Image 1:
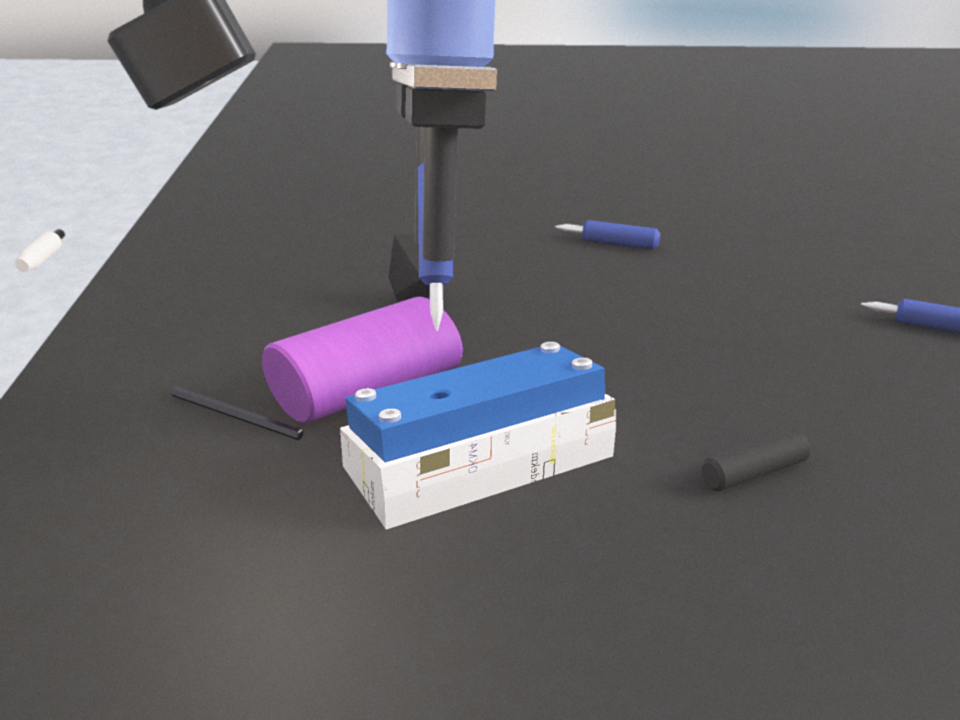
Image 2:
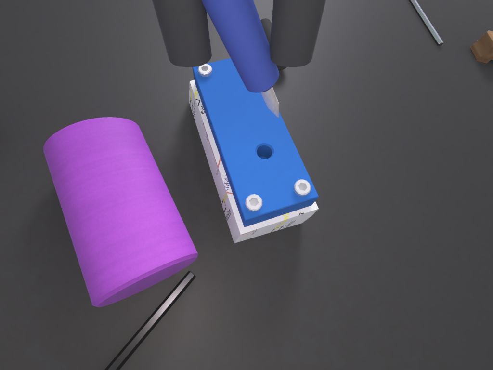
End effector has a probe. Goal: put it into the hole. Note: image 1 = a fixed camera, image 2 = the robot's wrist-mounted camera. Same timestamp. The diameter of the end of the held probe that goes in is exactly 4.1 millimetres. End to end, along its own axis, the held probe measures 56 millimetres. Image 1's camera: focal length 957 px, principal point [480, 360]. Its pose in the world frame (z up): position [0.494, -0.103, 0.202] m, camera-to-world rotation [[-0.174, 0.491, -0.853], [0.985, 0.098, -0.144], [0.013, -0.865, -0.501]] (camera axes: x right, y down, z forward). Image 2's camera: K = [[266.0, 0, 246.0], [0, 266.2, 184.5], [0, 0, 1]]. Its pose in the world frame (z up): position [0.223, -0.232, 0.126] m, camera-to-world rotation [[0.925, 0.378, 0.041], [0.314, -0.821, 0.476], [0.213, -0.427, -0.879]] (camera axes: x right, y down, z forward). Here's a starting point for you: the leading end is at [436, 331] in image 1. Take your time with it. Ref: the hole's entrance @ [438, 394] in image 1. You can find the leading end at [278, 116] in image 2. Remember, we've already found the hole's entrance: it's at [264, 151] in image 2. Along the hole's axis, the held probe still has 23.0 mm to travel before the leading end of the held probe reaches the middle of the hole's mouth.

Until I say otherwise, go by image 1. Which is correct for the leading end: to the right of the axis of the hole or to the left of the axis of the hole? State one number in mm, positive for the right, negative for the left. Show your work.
Leading end at [436, 331], hole at [438, 394]
Gap along the axis ≈ 23.0 mm
Pushed straight in, it lands at [443, 396]
Its miss has a component of 4.0 px to the right
Scale that way ≈ 3.01 px/mm
Offset = 4.0 / 3.01 = 1.3 mm
Answer: 1.3
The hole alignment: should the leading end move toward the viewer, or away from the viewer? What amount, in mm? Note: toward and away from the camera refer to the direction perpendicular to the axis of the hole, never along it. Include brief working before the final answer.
Image 1: leading end at [436, 331], hole at [438, 394]
Image 2: leading end at [278, 116], hole at [264, 151]
Let g be the gap along the axis, d the offset away from image 1's camera, and s the offset to the right in image 1
s ≈ 1.3 mm
In image 1 it looks 20.3 mm out along the axis: 0.92 g + 0.38 d = 20.3
In image 2 it looks 2.3 mm across the axis (right is positive): -0.99 d - 0.12 s = 2.3
Solving: g = 23.1 mm, d = -2.5 mm
Answer: 2.5 mm away
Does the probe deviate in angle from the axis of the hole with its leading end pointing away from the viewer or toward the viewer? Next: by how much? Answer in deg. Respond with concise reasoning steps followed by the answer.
If it were straight, the probe would be seen about 71° from end-on
It's seen about 97° from end-on
Its rear end leans 97 - 71 = 26° away from the viewer, so its leading end points toward the viewer
Answer: 26° toward
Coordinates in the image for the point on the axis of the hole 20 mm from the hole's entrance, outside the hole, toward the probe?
[433, 337]
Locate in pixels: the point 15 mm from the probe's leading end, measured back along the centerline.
[436, 285]
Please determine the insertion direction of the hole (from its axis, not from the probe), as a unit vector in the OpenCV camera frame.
[0.07, 0.93, 0.35]
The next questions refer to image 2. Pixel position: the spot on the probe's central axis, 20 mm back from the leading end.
[259, 72]
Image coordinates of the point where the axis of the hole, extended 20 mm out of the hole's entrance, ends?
[270, 124]
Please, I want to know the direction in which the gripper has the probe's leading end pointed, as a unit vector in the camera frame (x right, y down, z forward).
[0.38, 0.46, 0.80]
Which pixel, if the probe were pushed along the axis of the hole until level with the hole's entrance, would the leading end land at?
[270, 149]
